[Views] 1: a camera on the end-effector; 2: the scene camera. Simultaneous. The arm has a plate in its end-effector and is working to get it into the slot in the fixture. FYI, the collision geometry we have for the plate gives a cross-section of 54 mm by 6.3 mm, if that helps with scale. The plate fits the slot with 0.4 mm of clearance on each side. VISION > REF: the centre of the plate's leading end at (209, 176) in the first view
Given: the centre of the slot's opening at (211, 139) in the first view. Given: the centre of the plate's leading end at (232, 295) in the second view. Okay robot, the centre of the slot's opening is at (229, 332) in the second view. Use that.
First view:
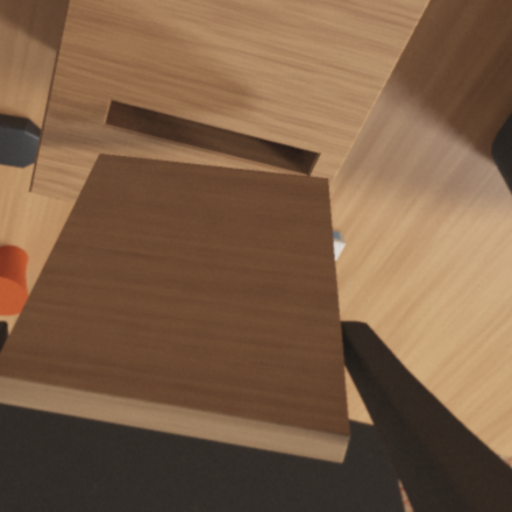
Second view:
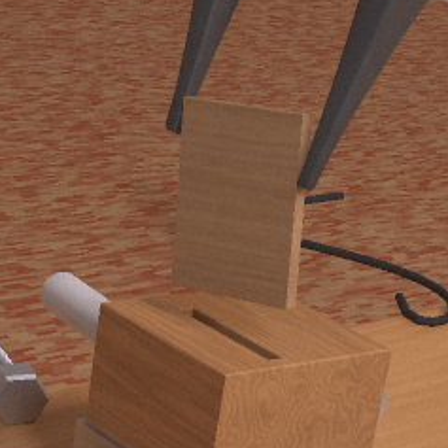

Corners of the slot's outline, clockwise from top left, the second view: (179, 309), (193, 307), (282, 357), (268, 359)
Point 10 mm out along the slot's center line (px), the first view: (213, 160)
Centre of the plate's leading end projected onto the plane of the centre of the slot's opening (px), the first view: (208, 143)
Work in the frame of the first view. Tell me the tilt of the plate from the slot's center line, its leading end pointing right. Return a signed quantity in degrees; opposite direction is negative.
7
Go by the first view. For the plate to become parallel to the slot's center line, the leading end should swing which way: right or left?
Left
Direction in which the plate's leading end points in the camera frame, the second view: [-0.10, 0.96, 0.27]
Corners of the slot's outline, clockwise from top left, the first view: (111, 101), (318, 154), (307, 176), (104, 125)
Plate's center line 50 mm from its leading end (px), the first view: (181, 317)
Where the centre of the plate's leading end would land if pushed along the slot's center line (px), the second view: (226, 332)
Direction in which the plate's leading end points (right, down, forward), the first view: [0.20, -0.53, 0.82]
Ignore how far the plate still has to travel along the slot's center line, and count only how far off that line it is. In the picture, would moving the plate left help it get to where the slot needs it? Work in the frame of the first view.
No
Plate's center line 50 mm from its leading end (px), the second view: (242, 165)
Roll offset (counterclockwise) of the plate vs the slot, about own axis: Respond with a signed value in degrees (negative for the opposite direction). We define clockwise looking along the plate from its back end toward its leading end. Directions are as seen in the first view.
14
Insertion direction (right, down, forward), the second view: [-0.19, 0.91, 0.38]
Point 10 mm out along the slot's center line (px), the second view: (233, 308)
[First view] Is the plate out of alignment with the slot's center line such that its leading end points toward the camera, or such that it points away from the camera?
Away
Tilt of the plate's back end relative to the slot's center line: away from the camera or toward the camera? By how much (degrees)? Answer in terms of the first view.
Toward, 4°
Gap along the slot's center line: 15.1 mm
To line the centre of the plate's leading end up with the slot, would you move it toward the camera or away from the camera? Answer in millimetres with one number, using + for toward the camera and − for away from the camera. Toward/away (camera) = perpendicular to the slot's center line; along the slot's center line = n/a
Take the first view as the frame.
1.0
